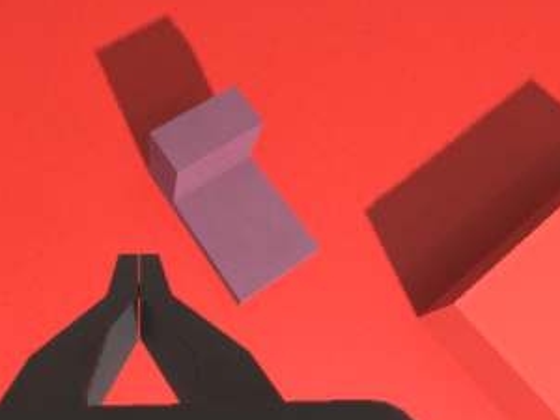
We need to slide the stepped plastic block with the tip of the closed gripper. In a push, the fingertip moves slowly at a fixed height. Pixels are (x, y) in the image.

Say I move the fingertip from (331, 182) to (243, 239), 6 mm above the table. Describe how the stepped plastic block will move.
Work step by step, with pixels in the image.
In the image, it goes mostly left.
The center of mass is at (216, 175). Projected to the push's height, it's at (213, 184).
The push's line passes below the center of mass.
Pushing left, below the center of mass, turns it clockwise.
Answer: It slides, and turns clockwise by about 40° (seen from above).
